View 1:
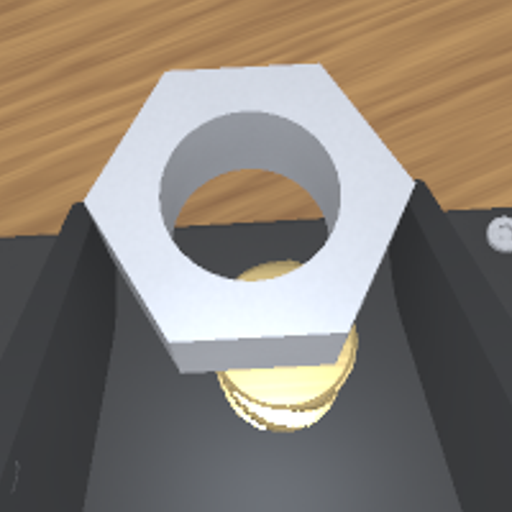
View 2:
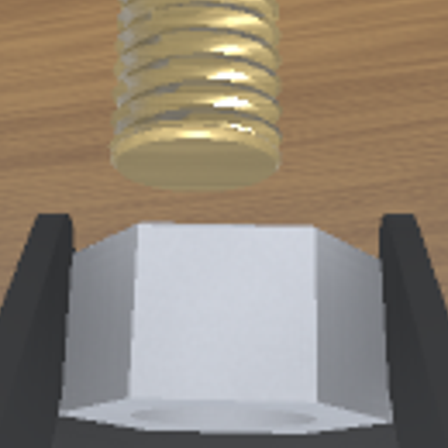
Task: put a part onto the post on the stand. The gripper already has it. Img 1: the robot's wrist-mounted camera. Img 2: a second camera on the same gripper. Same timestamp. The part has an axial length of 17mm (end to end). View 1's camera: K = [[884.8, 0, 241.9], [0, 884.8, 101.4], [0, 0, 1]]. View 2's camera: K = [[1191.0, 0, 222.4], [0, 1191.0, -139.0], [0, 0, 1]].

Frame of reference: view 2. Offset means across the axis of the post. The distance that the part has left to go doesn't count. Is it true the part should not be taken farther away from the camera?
Yes
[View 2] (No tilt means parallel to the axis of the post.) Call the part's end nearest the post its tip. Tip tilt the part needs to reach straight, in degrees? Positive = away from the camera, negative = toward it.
+3°
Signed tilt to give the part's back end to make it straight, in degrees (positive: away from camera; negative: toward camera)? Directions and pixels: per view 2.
-3°
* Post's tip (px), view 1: (283, 332)
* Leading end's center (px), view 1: (250, 241)
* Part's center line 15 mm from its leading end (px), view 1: (250, 198)
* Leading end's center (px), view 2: (226, 257)
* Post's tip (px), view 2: (195, 166)
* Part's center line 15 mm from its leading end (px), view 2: (224, 397)
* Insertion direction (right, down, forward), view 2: [0.01, -0.84, 0.55]
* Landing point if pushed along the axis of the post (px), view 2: (227, 195)
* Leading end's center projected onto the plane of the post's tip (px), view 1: (251, 256)
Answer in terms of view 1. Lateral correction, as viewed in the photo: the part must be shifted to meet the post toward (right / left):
Right
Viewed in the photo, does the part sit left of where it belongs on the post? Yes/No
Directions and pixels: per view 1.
Yes
